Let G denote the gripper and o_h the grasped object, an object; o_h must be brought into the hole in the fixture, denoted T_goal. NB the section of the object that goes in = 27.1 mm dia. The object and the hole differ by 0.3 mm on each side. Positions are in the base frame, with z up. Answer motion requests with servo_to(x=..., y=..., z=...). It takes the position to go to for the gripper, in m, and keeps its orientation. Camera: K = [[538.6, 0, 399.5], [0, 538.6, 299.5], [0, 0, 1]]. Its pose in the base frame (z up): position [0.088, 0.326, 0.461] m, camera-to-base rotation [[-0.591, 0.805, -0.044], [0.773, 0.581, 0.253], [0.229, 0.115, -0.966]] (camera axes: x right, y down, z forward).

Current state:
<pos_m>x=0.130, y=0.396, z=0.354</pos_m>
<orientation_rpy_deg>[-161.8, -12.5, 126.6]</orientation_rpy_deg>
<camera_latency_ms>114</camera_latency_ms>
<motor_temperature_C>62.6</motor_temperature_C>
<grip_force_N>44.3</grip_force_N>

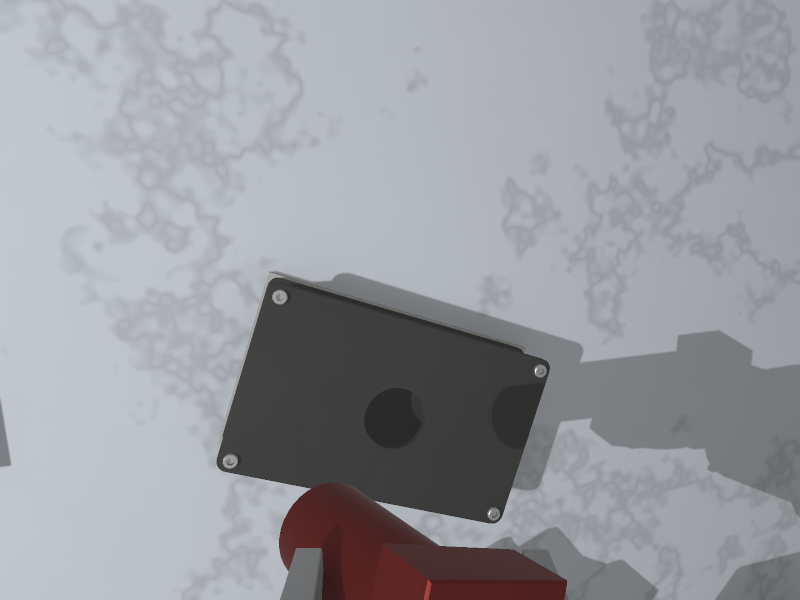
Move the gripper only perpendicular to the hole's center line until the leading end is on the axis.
servo_to(x=0.106, y=0.427, z=0.354)
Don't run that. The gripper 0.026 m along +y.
servo_to(x=0.130, y=0.422, z=0.354)
